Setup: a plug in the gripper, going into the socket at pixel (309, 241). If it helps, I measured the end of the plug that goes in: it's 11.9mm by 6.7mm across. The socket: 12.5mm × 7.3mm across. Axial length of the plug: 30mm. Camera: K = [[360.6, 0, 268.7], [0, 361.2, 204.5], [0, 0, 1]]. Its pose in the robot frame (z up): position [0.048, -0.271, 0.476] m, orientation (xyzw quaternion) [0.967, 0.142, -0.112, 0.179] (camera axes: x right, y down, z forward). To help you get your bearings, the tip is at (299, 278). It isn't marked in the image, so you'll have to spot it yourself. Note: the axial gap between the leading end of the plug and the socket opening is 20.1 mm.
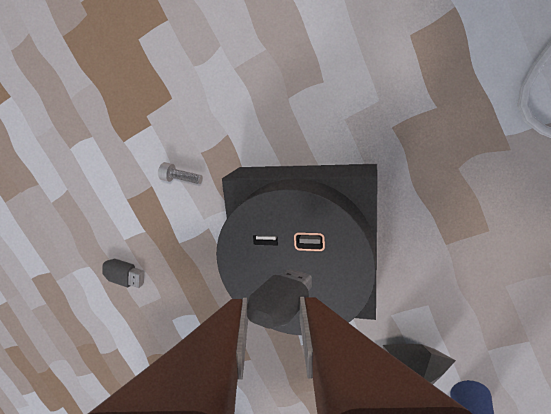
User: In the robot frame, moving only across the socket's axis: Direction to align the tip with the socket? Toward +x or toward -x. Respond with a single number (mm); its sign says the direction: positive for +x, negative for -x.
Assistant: -1.2
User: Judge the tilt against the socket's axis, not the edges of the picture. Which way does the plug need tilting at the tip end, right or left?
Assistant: Left
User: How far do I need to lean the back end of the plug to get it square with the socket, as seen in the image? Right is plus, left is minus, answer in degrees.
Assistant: 15.0°
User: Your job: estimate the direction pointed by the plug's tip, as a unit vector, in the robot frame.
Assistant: [0.26, 0.09, -0.96]
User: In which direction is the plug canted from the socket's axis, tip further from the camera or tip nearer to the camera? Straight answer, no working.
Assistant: Nearer
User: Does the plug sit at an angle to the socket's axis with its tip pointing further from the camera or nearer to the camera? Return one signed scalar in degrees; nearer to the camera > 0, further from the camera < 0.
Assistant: 6.4
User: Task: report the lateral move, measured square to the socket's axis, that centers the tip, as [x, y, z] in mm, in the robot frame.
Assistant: [-1.2, 7.7, 0.0]
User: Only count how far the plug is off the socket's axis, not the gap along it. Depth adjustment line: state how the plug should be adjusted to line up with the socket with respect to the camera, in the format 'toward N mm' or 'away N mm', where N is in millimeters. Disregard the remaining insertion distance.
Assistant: toward 7.6 mm
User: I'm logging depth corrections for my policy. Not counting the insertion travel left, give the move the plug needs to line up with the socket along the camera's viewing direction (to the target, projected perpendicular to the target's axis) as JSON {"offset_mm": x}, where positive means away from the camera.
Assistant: {"offset_mm": -7.6}
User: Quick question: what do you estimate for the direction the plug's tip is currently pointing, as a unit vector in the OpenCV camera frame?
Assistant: [0.52, -0.30, 0.80]
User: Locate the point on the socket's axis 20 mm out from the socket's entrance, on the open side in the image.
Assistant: (301, 261)
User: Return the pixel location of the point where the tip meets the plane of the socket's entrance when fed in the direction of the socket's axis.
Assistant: (307, 256)
